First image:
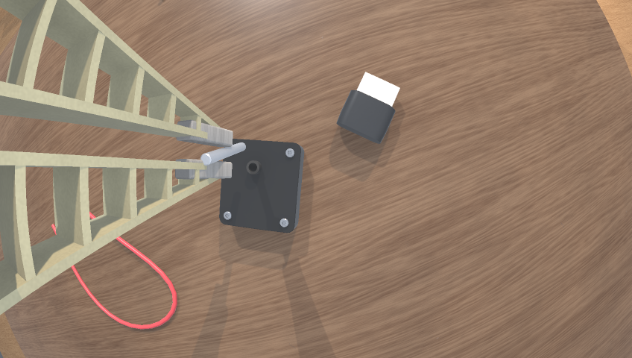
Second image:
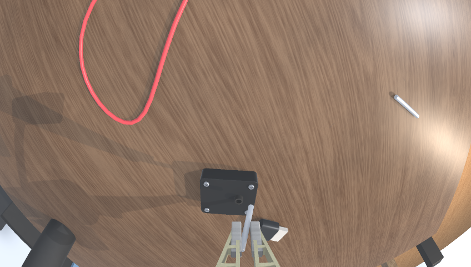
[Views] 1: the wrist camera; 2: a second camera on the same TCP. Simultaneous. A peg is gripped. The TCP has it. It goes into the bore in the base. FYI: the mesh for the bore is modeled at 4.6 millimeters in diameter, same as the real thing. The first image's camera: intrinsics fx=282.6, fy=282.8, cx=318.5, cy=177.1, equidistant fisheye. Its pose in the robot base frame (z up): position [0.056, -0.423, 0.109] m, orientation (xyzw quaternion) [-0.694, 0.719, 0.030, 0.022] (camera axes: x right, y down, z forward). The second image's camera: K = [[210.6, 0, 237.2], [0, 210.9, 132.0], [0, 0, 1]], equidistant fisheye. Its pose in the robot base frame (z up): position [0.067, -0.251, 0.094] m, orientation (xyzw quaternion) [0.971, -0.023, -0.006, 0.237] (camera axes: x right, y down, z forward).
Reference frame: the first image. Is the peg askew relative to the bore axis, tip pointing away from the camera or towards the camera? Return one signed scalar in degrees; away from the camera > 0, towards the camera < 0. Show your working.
Tip at [241, 146]
30 mm back along its center line: [218, 155]
If it were straight, that would be at [216, 139]
The difference has a component of 3.8 px towards the camera
At about 2.27 px/mm, that's 3.8 / 2.27 = 1.7 mm
Its tail end leans asin(1.7 / 30) = 3° that way, so its tip points away from the camera
So: 3

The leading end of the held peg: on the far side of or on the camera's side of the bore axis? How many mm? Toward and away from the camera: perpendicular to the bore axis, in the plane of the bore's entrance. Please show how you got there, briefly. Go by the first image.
The first image: tip at [241, 146], bore at [252, 167]
The second image: tip at [251, 205], bore at [238, 201]
Let g be the gap along the axis, d the offset away from the first image's camera, and s the offset downward in the first image
s ≈ -9.2 mm
In the first image it looks 6.2 mm out along the axis: 0.3 g + 0.95 d + 0.1 s = 6.2
In the second image it looks 3.7 mm out along the axis: 0.72 g - 0.68 d - 0.12 s = 3.7
Solving: g = 8.2 mm, d = 4.9 mm
So: far side, 4.9 mm

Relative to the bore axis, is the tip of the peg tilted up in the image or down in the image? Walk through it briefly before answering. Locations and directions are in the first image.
Tip at [241, 146]
30 mm back along its center line: [218, 155]
If it were straight, that would be at [216, 139]
The difference has a component of 14.8 px down in the image
At about 2.58 px/mm, that's 14.8 / 2.58 = 5.7 mm
Its tail end leans asin(5.7 / 30) = 11° that way, so its tip points up in the image
So: up
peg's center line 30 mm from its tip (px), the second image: [244, 236]
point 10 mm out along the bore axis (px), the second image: [238, 210]
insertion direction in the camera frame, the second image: [0.00, -0.46, 0.89]
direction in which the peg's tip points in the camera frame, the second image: [0.20, -0.47, 0.86]
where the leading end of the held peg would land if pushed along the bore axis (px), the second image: [250, 198]
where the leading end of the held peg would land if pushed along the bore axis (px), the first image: [247, 148]

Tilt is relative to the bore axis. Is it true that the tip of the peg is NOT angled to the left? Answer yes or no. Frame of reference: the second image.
yes

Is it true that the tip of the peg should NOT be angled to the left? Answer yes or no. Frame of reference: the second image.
no
